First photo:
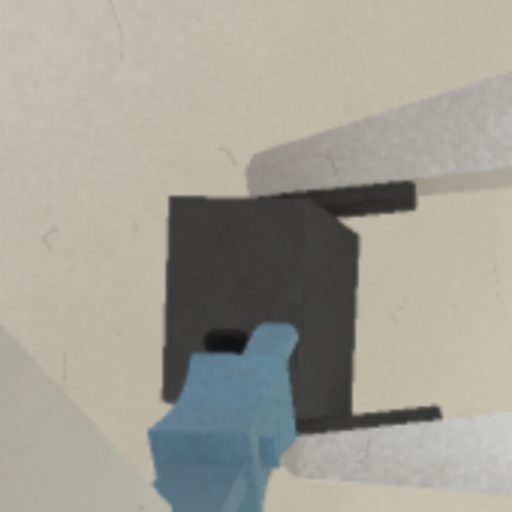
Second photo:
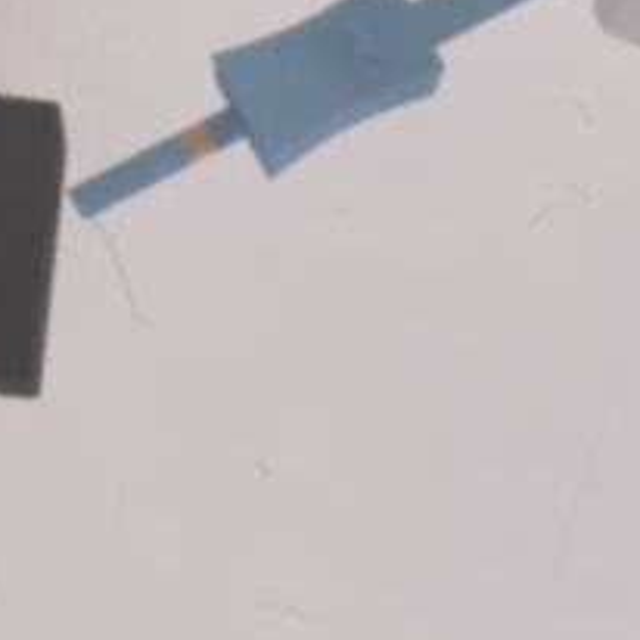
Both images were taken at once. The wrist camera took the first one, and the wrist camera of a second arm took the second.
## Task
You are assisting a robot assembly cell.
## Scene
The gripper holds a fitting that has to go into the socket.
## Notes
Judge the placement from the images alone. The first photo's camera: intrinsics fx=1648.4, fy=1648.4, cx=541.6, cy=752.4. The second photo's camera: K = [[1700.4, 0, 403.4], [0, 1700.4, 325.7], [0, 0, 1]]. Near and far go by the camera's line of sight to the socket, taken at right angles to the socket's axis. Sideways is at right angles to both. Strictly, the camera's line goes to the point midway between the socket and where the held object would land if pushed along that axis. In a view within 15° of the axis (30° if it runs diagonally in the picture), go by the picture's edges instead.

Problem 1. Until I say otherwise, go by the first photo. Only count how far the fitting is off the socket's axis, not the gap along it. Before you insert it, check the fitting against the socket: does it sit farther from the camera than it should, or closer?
Closer

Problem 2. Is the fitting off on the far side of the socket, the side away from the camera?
No

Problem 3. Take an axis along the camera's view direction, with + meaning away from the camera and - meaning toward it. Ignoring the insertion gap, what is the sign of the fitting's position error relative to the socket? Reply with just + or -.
-

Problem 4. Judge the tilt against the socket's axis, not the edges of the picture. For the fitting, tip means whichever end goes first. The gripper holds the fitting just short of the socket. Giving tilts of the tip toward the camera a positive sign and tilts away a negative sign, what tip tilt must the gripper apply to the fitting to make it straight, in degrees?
+18°

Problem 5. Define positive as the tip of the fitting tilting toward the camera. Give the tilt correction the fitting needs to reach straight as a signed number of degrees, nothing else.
18

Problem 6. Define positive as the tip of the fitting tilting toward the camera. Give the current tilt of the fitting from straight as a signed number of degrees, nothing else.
-18

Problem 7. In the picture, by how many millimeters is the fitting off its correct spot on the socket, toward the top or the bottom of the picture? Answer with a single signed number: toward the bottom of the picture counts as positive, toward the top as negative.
-2.6 mm

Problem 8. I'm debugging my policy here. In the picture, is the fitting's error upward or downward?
Upward

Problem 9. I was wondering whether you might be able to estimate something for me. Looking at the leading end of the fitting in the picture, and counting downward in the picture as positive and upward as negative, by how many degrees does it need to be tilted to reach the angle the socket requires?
+30°

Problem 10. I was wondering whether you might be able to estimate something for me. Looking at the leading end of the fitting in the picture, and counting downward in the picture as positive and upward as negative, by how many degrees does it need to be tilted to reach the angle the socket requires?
+30°

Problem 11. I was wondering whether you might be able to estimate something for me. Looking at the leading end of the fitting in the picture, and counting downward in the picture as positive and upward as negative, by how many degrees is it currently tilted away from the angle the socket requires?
-30°
